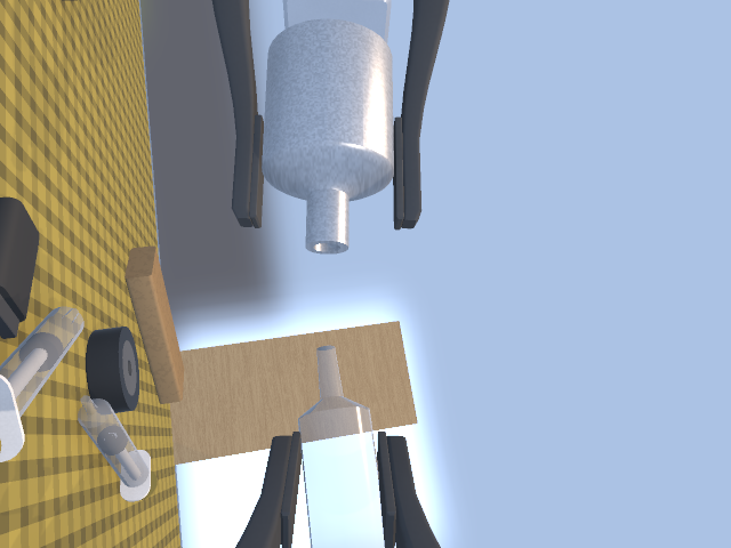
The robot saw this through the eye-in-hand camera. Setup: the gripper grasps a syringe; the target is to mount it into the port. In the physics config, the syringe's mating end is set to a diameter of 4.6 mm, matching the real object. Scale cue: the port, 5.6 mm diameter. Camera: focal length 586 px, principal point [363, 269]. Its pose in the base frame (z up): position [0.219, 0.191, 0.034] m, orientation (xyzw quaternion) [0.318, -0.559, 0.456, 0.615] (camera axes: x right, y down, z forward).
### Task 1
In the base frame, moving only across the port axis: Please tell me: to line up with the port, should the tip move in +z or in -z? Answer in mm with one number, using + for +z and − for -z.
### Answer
-0.3
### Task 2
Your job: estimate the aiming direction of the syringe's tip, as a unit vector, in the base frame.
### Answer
[0.70, -0.71, 0.03]
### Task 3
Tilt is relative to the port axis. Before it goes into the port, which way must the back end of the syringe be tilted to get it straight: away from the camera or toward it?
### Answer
The back end must be tilted 6° away from the camera.
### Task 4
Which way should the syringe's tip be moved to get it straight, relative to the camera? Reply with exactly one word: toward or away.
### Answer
toward
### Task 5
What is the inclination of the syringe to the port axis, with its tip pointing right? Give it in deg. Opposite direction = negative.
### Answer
-8
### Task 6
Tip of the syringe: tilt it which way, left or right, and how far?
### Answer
8° to the right
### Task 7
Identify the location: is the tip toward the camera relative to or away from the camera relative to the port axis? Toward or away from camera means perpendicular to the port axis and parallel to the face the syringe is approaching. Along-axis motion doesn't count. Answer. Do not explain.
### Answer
away
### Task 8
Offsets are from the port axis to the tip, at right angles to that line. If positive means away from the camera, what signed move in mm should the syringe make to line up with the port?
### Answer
-2.8 mm
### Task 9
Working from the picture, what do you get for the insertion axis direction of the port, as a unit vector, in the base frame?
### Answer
[0.77, -0.62, 0.16]
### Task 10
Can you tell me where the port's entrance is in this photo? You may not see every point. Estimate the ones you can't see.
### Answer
[327, 247]
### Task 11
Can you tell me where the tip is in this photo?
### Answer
[325, 348]
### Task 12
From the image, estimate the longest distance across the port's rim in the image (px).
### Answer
27
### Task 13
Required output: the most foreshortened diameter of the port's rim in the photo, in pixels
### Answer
9
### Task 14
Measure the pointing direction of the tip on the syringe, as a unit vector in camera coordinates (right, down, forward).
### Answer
[-0.14, -0.92, 0.36]
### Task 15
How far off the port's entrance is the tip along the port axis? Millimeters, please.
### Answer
20.3 mm
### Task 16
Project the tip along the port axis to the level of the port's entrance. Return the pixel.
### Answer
[327, 251]
